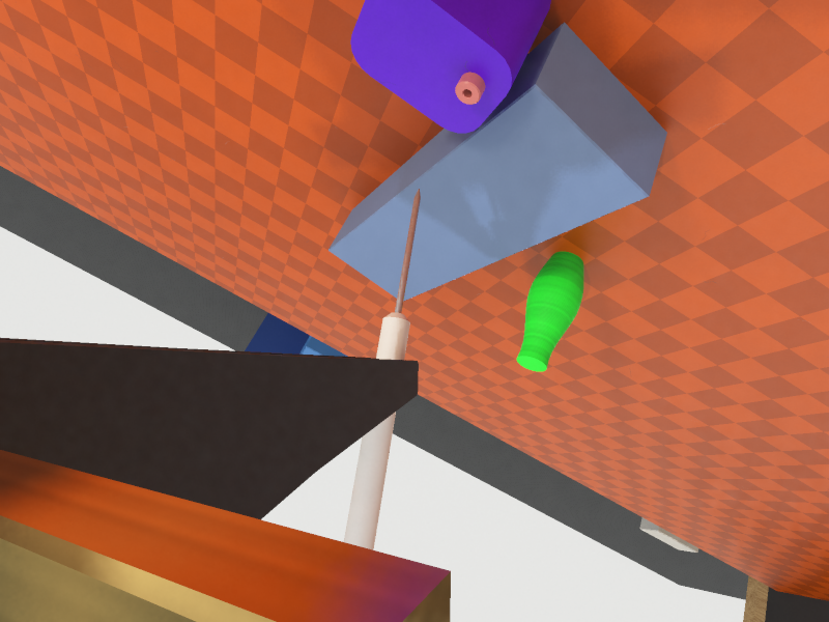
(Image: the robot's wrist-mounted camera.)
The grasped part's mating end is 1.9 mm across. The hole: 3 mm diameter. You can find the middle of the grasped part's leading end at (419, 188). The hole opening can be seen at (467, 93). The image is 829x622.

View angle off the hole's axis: 43°
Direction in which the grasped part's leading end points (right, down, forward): [0.15, -0.95, 0.26]
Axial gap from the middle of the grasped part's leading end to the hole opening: 37.7 mm
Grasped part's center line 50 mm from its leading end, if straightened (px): (341, 333)
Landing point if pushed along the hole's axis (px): (464, 103)
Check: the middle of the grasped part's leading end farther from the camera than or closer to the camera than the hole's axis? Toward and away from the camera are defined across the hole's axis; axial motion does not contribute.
Farther
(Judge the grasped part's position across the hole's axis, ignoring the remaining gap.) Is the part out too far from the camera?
Yes
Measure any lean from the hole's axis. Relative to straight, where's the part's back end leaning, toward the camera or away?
It's leaning away from the camera.
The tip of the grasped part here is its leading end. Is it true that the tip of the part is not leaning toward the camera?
No
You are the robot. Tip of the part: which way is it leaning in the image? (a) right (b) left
b
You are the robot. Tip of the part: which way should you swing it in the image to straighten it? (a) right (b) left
a
